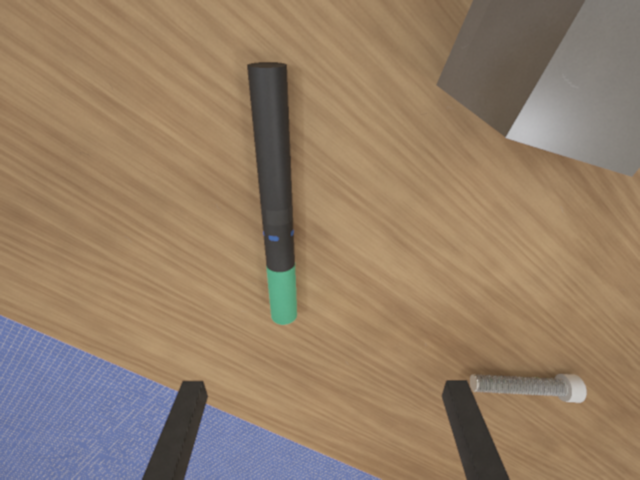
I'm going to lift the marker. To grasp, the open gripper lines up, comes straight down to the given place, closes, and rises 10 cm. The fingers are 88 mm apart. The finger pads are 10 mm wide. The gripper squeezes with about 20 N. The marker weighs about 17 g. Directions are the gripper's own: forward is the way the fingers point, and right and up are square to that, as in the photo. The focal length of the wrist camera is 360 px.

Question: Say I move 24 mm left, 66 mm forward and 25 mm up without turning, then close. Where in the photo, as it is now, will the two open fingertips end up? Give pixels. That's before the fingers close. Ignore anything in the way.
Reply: (184, 234) and (365, 233)

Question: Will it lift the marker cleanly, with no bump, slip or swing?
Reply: No.
